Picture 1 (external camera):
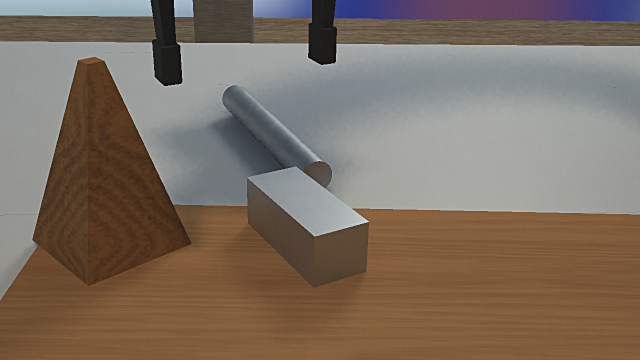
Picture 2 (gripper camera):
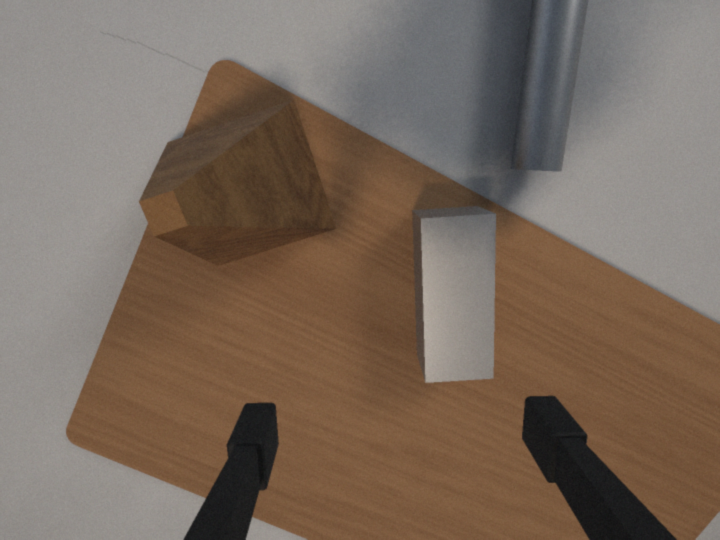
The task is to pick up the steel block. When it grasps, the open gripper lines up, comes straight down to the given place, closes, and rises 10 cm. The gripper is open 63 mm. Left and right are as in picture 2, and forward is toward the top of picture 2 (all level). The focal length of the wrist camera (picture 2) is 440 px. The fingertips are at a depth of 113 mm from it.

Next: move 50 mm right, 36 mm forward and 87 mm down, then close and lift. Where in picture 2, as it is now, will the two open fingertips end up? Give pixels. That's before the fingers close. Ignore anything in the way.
[426, 229] and [572, 226]

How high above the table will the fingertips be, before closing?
12 mm

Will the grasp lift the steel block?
No.

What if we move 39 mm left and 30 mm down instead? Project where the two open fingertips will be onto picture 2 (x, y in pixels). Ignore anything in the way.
[172, 369] and [367, 365]

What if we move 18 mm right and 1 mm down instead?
[348, 421] and [590, 415]

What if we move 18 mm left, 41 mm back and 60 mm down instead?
[264, 426] and [416, 422]
